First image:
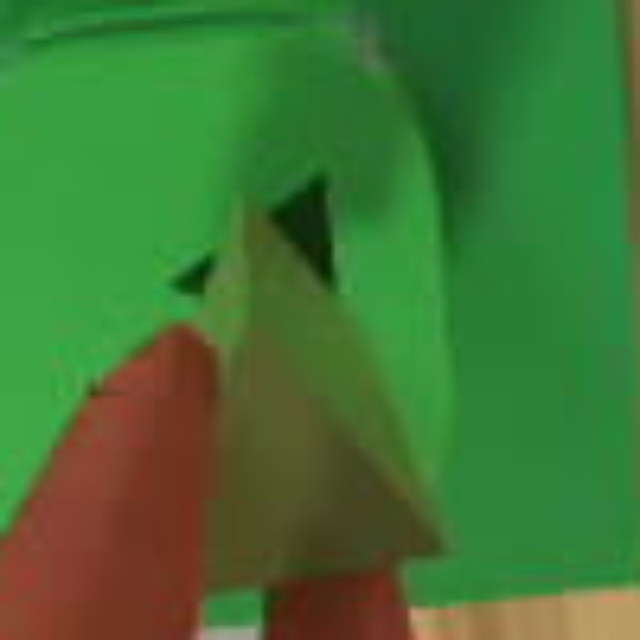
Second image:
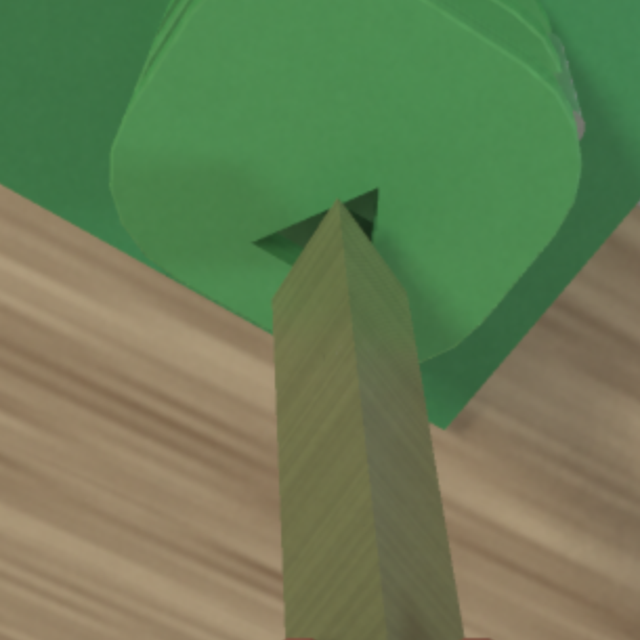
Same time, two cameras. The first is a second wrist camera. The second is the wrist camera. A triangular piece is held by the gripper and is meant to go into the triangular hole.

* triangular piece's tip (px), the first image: (261, 293)
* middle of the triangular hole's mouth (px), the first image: (278, 273)
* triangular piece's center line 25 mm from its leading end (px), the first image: (266, 347)
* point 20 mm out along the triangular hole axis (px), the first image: (280, 346)
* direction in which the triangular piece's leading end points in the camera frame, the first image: [-0.01, -0.22, 0.98]
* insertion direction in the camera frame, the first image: [0.00, -0.35, 0.94]
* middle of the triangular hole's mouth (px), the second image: (333, 247)
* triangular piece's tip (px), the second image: (339, 263)
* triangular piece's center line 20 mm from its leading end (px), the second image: (351, 381)
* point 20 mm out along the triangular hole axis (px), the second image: (326, 344)
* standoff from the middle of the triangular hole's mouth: 5.7 mm
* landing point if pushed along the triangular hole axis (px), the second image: (340, 238)
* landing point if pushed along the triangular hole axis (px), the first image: (261, 274)
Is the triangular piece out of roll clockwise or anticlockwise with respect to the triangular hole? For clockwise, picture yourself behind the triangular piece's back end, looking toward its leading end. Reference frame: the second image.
anticlockwise
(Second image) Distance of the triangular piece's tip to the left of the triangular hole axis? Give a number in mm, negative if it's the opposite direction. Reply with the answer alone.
-0.7
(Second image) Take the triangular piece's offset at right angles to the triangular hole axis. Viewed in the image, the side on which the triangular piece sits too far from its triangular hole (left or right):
Right
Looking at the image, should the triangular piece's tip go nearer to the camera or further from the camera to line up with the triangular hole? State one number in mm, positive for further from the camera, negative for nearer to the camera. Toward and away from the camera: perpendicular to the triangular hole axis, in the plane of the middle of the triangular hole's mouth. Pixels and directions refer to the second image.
1.2
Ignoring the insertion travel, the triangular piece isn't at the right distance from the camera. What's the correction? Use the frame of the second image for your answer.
Move it farther from the camera.
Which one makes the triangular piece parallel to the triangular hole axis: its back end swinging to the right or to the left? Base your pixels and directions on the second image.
left
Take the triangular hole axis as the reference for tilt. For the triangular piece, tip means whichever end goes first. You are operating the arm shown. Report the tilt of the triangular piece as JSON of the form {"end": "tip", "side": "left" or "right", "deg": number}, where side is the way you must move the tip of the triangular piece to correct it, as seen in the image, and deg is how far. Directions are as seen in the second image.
{"end": "tip", "side": "right", "deg": 6}
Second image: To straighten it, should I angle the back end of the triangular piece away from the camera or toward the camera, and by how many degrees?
Toward the camera, 5 degrees
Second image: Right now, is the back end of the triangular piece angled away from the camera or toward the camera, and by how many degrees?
Away from the camera, 5 degrees
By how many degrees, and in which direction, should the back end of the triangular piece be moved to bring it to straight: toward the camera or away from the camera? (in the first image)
8°, away from the camera
